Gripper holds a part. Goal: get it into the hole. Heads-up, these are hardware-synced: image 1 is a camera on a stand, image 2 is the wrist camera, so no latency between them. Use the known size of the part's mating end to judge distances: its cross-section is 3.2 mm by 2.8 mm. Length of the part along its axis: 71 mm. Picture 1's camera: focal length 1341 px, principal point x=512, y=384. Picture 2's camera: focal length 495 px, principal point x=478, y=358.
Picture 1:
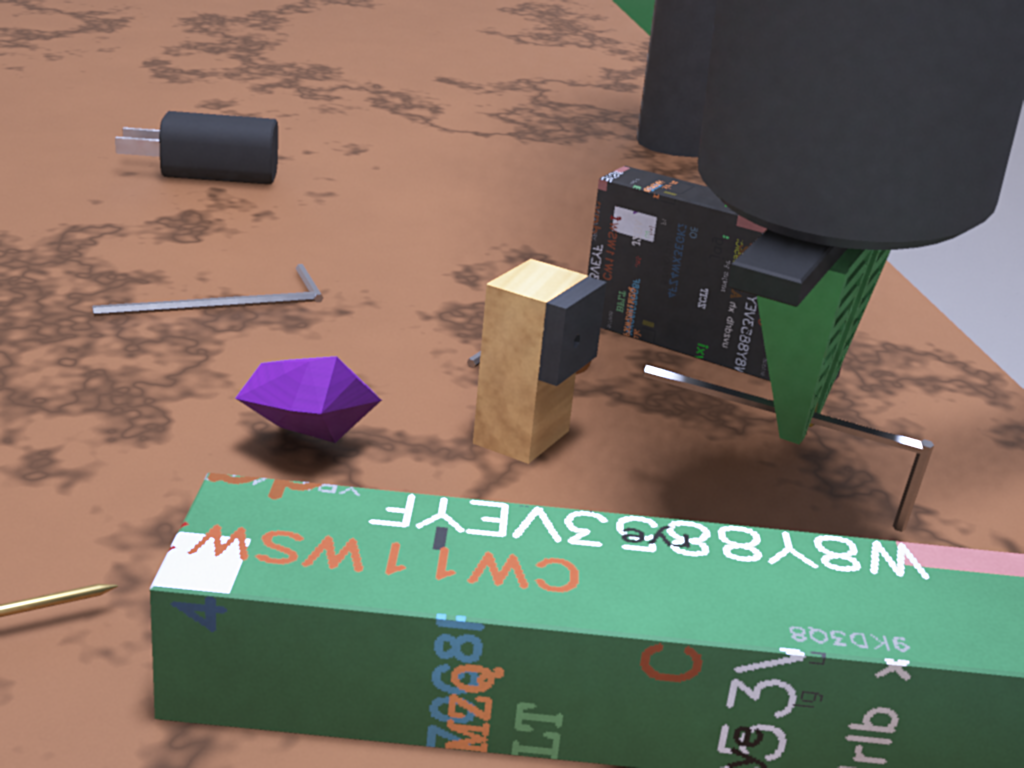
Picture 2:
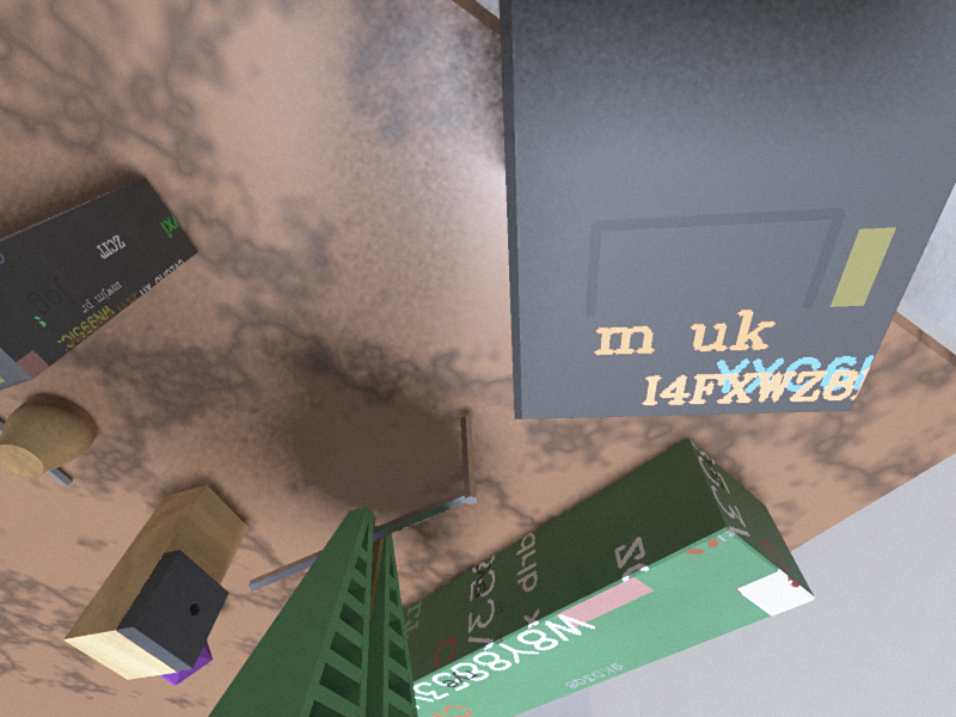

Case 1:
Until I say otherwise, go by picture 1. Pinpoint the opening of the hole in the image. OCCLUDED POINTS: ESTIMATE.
x=576, y=341
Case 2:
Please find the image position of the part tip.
x=644, y=370
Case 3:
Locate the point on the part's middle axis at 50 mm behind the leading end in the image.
x=844, y=426
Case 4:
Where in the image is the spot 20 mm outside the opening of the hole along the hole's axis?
x=648, y=363
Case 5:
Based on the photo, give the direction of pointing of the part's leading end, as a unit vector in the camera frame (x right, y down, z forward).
[-0.93, -0.27, 0.24]
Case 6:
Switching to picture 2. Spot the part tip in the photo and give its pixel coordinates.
x=252, y=585
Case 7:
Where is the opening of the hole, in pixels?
x=195, y=608
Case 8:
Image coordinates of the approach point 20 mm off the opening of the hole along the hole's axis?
x=255, y=597
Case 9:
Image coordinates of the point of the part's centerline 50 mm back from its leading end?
x=402, y=522
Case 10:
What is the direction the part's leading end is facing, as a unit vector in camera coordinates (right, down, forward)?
[-0.86, 0.43, 0.28]
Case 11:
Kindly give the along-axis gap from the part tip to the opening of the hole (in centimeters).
1.9 cm
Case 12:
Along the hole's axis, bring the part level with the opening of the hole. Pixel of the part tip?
x=196, y=596
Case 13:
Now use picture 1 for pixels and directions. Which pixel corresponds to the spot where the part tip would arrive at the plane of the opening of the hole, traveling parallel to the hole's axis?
x=578, y=349
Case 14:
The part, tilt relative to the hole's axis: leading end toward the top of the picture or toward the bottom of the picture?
down
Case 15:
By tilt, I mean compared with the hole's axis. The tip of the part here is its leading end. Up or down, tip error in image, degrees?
Down 2°
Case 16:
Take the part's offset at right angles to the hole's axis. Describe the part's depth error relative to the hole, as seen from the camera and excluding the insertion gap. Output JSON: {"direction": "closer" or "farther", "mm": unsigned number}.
{"direction": "farther", "mm": 3}
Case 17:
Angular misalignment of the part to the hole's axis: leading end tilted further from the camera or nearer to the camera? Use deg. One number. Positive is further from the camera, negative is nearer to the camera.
-11
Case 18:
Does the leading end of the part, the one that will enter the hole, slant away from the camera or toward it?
toward
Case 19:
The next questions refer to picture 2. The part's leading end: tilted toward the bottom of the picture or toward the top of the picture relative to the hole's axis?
down
